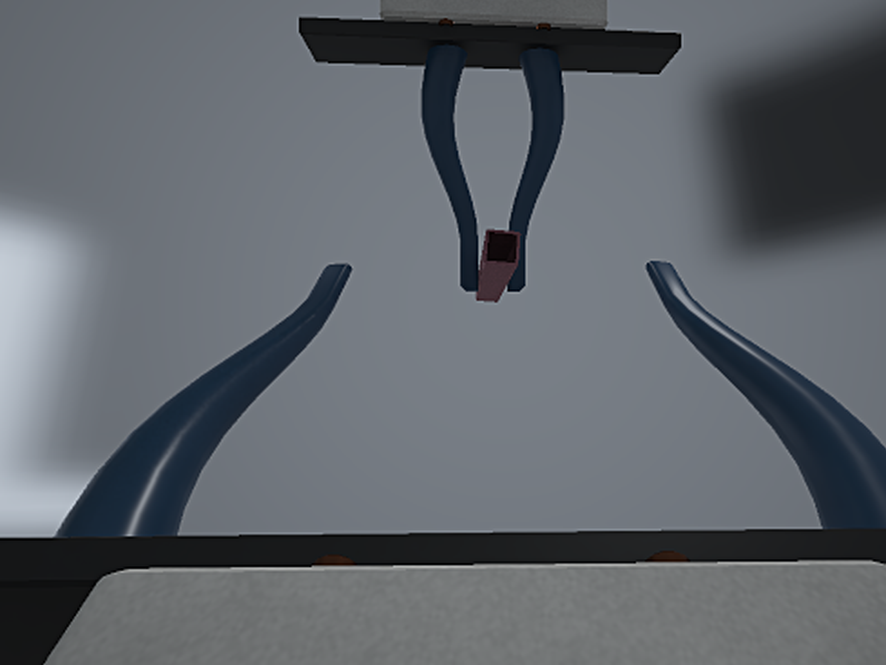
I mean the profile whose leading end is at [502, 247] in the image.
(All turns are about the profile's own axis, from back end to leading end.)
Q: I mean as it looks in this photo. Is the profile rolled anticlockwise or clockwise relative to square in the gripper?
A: Clockwise
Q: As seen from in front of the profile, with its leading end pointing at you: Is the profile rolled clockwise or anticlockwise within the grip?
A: Clockwise
